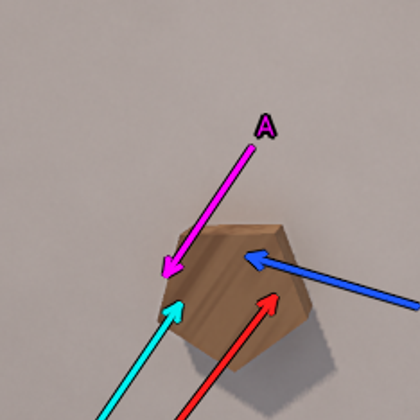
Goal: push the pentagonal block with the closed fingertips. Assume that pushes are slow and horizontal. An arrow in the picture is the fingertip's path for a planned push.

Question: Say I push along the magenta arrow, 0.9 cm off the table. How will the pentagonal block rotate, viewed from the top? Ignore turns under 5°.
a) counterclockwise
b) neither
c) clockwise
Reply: a

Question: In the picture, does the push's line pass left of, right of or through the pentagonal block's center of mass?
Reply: Left of it

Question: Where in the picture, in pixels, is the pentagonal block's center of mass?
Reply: [235, 290]

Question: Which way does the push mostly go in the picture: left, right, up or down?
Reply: down
